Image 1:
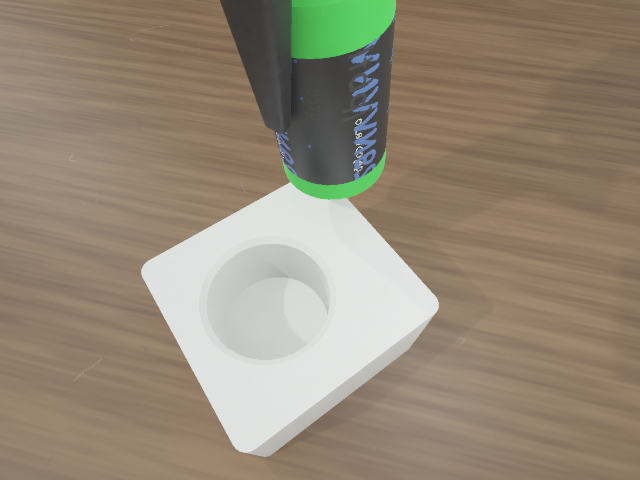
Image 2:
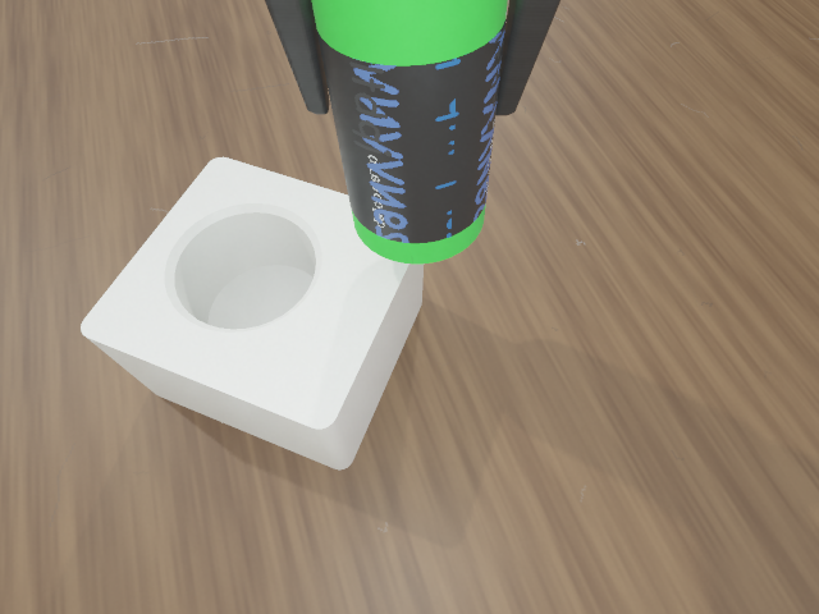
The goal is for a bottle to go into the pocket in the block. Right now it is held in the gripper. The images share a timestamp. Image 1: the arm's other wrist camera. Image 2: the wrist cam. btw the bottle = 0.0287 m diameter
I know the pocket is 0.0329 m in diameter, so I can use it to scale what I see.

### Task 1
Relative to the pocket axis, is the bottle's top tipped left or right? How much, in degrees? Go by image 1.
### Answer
Left, 5°

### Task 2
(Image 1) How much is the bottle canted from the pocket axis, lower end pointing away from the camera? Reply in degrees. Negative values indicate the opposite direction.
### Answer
-1

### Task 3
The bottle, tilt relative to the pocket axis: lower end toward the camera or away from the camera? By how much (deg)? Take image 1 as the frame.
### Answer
Toward, 1°

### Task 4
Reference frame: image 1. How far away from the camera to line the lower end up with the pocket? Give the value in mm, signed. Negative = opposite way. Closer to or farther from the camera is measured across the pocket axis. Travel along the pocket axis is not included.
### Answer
-35

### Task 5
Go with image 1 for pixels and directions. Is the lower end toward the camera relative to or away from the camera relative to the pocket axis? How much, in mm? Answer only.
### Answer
Away, 35 mm

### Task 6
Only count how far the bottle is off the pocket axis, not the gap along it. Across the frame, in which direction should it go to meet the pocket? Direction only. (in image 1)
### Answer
left

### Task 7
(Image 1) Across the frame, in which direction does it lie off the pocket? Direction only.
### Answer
right
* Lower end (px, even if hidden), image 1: (334, 162)
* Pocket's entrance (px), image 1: (268, 295)
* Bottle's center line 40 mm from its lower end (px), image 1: (322, 33)
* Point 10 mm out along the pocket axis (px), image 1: (263, 279)
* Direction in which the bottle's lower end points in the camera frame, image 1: [0.09, 0.49, 0.86]
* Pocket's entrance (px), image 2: (244, 263)
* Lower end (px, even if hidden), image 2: (418, 219)
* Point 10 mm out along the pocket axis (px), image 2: (231, 236)
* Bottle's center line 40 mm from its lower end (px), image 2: (411, 42)
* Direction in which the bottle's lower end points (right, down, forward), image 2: [0.04, 0.56, 0.83]
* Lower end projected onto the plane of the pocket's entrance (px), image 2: (418, 245)
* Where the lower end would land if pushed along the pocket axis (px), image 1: (333, 183)
